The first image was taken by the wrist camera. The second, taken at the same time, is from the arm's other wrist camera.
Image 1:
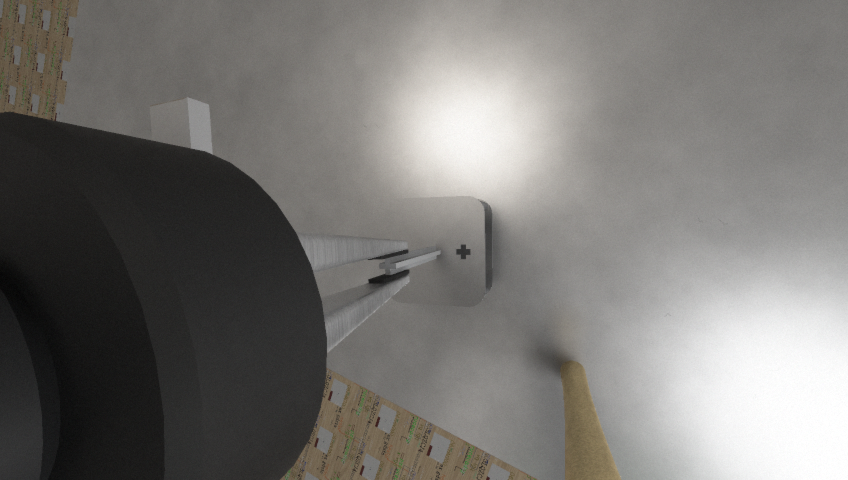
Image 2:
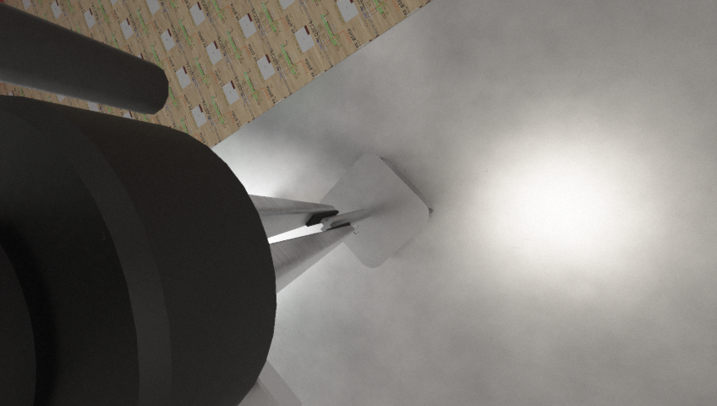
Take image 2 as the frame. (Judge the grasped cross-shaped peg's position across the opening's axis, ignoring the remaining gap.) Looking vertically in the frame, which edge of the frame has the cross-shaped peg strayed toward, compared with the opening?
The top edge
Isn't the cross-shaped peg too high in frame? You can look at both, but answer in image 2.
Yes
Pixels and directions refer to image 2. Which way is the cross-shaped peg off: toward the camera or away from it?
Toward the camera, 17.6 mm.
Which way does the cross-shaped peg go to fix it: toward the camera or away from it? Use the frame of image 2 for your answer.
Away from the camera, 17.6 mm.
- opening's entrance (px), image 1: (463, 251)
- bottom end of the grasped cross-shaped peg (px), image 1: (434, 252)
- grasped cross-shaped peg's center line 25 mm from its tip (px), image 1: (422, 255)
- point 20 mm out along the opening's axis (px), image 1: (456, 254)
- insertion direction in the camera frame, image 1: [0.32, -0.05, 0.95]
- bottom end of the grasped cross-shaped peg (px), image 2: (366, 213)
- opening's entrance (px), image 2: (353, 228)
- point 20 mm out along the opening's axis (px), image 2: (344, 231)
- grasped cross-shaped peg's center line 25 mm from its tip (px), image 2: (356, 216)
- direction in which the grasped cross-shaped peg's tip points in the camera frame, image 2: [0.32, -0.05, 0.95]
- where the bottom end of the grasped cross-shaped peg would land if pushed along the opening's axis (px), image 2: (368, 213)
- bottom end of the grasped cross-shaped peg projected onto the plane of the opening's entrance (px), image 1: (436, 251)
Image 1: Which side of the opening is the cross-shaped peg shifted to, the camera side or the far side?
The far side, 18.4 mm.
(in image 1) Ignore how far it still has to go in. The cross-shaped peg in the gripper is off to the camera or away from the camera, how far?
Away from the camera, 18.4 mm.
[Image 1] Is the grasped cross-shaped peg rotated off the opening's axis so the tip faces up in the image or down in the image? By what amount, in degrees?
0 degrees
